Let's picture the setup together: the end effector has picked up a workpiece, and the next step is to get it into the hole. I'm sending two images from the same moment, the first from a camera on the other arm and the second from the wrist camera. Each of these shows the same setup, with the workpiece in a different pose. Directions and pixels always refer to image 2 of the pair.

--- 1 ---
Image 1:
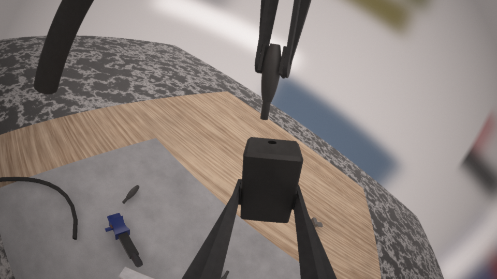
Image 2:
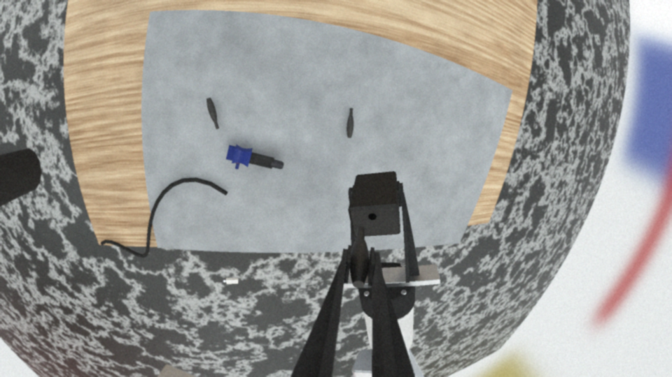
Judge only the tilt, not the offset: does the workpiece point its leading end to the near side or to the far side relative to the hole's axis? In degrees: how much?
0°

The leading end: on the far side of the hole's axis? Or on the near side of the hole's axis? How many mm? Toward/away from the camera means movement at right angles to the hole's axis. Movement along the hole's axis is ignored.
0.3 mm to the far side

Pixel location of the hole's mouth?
(372, 216)

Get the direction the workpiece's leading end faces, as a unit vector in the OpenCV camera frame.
[0.10, -0.49, 0.87]

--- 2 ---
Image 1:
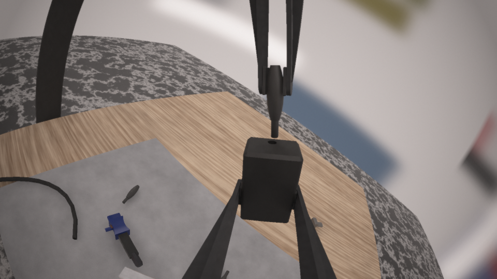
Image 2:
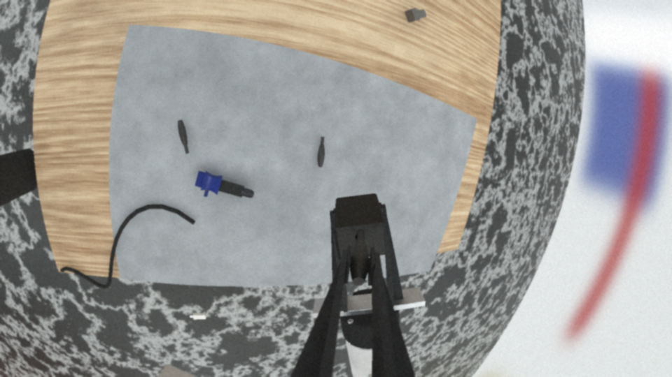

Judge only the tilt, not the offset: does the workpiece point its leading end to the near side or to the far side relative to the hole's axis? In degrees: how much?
1° to the near side

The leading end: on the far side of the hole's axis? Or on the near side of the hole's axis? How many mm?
3.8 mm to the near side

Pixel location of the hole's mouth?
(359, 237)

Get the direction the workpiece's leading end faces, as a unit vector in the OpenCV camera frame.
[0.11, -0.38, 0.92]

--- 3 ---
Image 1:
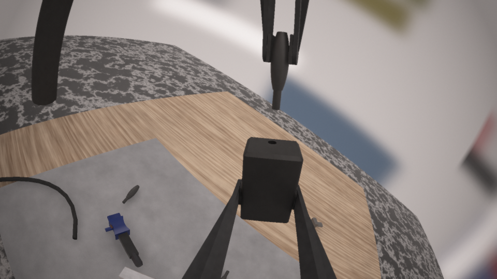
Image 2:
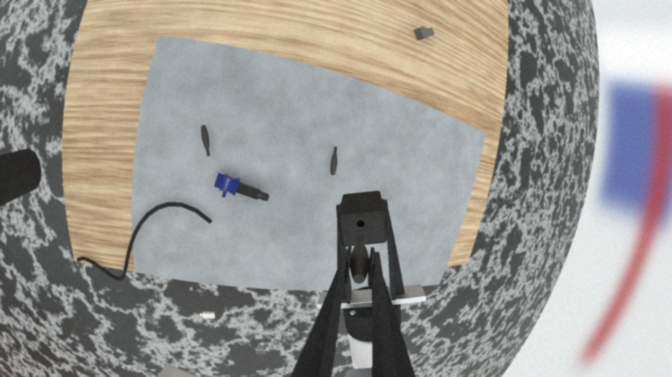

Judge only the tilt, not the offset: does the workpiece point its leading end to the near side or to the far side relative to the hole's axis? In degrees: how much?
0°

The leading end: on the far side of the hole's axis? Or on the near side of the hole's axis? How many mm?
0.0 mm

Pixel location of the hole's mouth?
(360, 223)

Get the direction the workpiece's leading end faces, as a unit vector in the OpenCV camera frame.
[0.10, -0.28, 0.95]

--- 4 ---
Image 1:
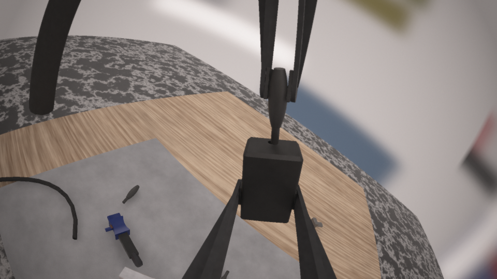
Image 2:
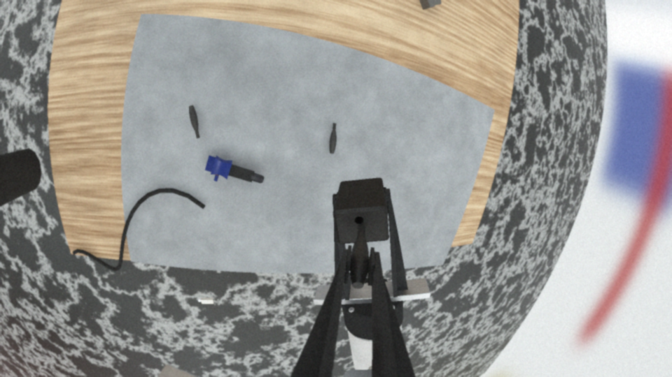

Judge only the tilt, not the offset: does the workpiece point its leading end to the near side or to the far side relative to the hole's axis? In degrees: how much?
10° to the near side

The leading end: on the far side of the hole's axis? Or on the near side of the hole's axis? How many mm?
3.8 mm to the far side

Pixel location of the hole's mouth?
(359, 220)

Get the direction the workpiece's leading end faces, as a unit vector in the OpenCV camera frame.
[0.12, -0.54, 0.83]
